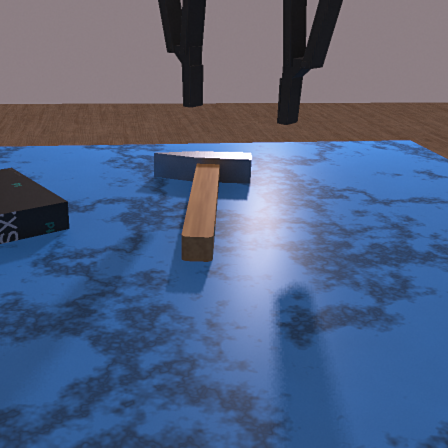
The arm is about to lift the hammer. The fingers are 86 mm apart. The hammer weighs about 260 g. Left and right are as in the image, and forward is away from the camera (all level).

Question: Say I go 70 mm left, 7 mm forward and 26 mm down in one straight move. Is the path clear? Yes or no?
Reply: Yes
